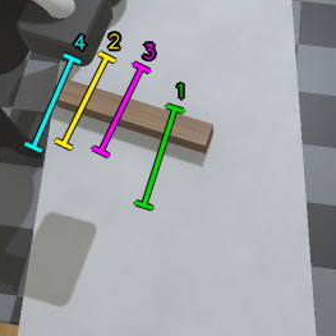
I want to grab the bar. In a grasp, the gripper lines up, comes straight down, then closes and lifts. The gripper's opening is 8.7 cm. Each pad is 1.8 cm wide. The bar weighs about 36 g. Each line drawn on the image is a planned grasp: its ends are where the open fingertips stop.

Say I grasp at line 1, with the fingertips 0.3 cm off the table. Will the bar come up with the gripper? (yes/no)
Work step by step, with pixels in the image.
Open fingertips: (143, 205) and (174, 108)
Way in: clear.
The fingers overlap it by 1.9 cm from their tips.
Width at the pads: 2.5 cm
Once gripped, the pads press on it head-on.
Weight: about 36 g
Center of mass: (133, 115), 3.1 cm horizontally from the middle of where it's gripped
The pads can hold that.
Answer: yes
